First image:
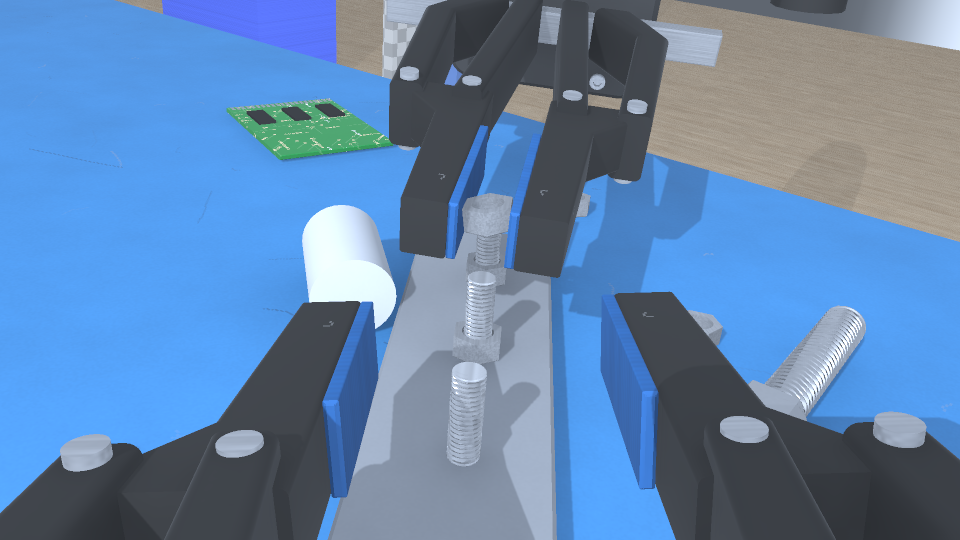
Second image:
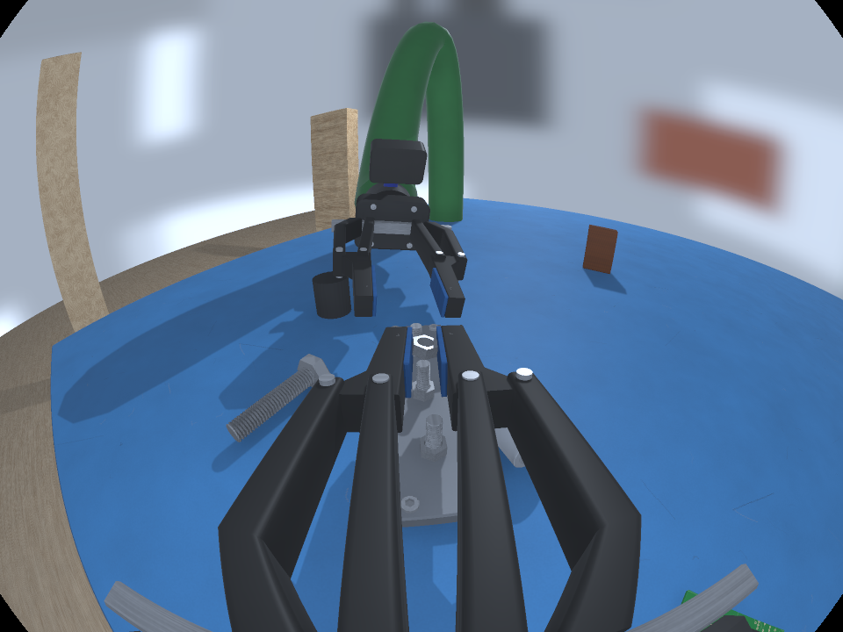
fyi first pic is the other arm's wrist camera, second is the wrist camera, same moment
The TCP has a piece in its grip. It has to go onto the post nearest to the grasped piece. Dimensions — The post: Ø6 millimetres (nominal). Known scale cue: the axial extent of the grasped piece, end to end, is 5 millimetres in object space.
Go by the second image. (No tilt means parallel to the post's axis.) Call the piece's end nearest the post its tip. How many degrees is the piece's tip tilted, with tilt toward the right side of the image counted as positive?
-9°
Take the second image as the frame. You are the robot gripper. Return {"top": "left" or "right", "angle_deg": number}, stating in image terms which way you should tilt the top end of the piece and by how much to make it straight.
{"top": "left", "angle_deg": 9}
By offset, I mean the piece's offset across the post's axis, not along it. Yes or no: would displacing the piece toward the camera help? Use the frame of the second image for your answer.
No
